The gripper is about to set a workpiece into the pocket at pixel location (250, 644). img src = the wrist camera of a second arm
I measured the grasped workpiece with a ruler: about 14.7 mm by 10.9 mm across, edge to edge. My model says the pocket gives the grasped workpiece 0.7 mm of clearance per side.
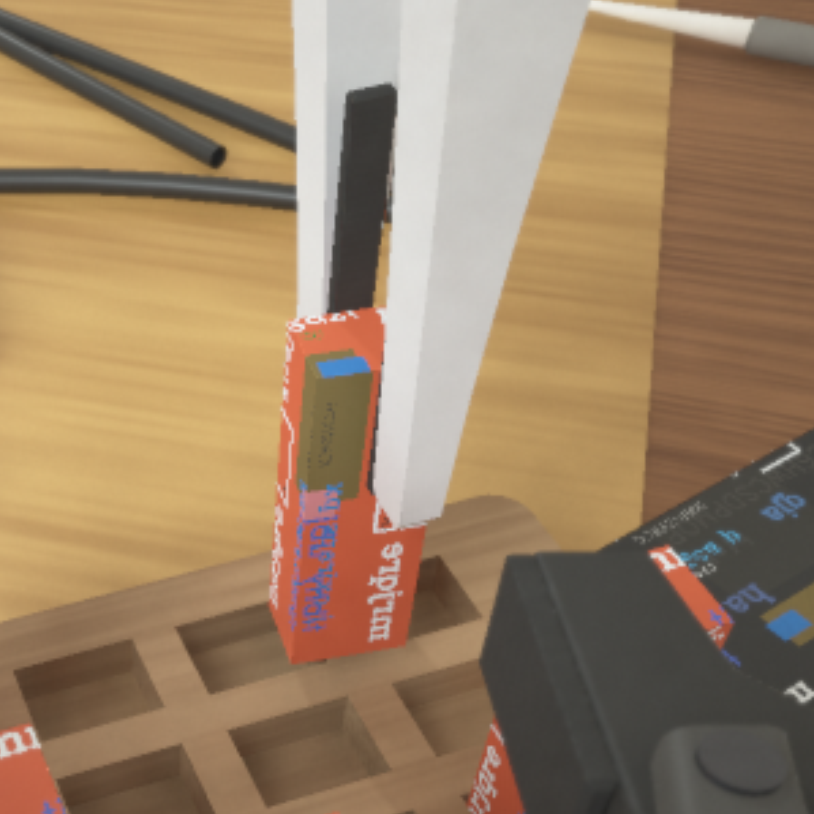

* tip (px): x=335, y=625
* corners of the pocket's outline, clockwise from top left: x=174, y=626, x=288, y=595, x=327, y=661, x=209, y=695
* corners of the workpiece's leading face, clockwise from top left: x=268, y=605, x=378, y=587, x=405, y=646, x=291, y=665
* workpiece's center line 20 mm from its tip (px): x=350, y=505
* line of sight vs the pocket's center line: 42°
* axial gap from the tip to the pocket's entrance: 2 mm
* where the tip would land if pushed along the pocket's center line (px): x=333, y=637
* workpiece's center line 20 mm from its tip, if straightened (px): x=354, y=510
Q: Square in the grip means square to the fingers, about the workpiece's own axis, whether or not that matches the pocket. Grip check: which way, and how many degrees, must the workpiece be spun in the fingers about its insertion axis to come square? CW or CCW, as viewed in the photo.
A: CCW 6°
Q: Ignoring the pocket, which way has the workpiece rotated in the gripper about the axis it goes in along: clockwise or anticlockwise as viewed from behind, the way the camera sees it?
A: clockwise
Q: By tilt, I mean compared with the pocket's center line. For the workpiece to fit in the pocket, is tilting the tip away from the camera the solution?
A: Yes
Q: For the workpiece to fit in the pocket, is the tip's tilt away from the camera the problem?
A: No
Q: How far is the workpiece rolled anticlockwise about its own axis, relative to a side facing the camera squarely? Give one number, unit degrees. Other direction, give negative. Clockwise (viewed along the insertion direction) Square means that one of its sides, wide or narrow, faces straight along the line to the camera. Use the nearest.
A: 21
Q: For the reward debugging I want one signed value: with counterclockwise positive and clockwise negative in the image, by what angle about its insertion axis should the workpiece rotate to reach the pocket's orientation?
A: 8°
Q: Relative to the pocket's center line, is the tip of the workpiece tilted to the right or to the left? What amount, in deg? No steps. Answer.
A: 1° right
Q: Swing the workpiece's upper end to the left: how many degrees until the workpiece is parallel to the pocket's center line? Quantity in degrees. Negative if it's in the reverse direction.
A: -1
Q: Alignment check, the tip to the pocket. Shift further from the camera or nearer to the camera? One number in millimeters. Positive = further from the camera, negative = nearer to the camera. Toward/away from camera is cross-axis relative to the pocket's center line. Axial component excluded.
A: -3
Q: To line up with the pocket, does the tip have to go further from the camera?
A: no
